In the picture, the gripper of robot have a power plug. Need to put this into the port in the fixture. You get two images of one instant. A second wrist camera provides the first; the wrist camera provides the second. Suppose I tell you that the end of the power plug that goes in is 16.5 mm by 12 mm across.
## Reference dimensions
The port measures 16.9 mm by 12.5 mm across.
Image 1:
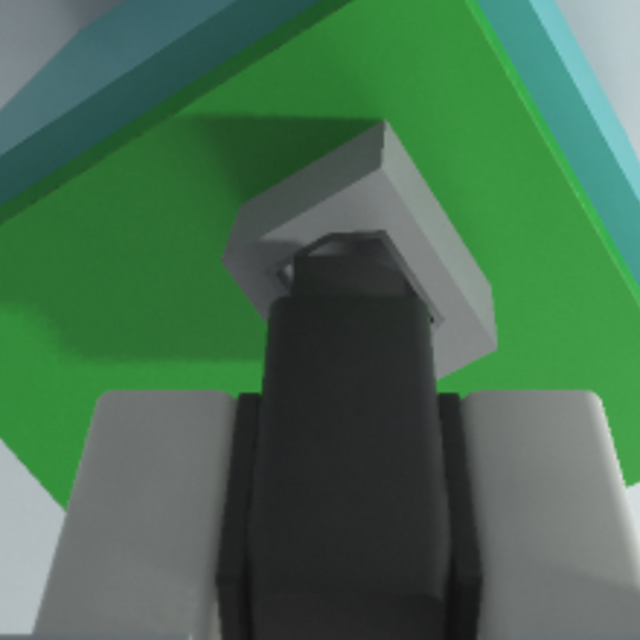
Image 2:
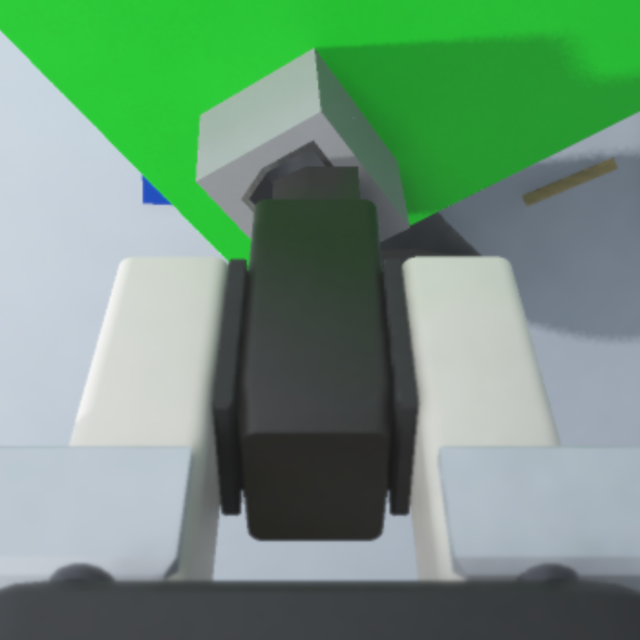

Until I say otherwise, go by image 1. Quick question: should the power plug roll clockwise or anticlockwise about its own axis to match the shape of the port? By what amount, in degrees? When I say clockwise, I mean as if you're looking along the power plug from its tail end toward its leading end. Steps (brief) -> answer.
Across its leading end, its midline runs from (295, 316) to (402, 316)
Matched to the port, that would run from (304, 340) to (394, 292)
So it's rolled about 33° clockwise
So: anticlockwise, 33°

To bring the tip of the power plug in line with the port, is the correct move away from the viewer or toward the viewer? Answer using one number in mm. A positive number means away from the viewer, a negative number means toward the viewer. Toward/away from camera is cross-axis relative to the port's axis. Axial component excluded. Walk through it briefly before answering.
Image 1: leading end at (349, 316), port at (361, 305)
Image 2: leading end at (315, 213), port at (306, 205)
Let g be the gap along the axis, d the offset away from image 1's camera, and s the offset to the right in image 1
s ≈ -1.2 mm
In image 1 it looks 1.4 mm out along the axis: 0.44 g + 0.9 d + 0.01 s = 1.4
In image 2 it looks 1.3 mm out along the axis: 0.64 g - 0.76 d - 0.11 s = 1.3
Solving: g = 2.3 mm, d = 0.4 mm
So: -0.4

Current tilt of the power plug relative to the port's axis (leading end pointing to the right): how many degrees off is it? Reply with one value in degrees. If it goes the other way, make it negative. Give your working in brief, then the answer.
Leading end at (349, 316)
30 mm back along its center line: (349, 492)
If it were straight, that would be at (331, 463)
The difference has a component of 20.7 px to the right
At about 10.85 px/mm, that's 20.7 / 10.85 = 1.9 mm
Its tail end leans asin(1.9 / 30) = 4° that way, so its leading end points to the left
So: -4

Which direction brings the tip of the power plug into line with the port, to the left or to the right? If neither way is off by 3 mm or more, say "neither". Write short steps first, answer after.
Leading end at (349, 316), port at (361, 305)
Gap along the axis ≈ 2.3 mm
Pushed straight in, it lands at (350, 307)
Its miss has a component of 10.6 px to the left
Scale that way ≈ 8.73 px/mm
Offset = 10.6 / 8.73 = 1.2 mm
So: neither

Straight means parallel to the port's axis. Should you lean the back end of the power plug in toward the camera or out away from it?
toward

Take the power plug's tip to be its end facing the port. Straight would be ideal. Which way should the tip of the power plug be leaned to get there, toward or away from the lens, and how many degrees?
Away from the lens, 6°

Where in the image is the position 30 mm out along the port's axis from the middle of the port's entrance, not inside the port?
(346, 447)

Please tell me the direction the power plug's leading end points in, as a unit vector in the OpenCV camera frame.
[0.00, -0.59, 0.81]

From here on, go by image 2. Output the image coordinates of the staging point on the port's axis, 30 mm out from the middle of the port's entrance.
(317, 358)

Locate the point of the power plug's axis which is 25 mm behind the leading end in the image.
(315, 324)

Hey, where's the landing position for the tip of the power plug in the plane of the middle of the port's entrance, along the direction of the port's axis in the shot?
(314, 203)

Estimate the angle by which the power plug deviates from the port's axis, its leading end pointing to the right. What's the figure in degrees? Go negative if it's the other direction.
3
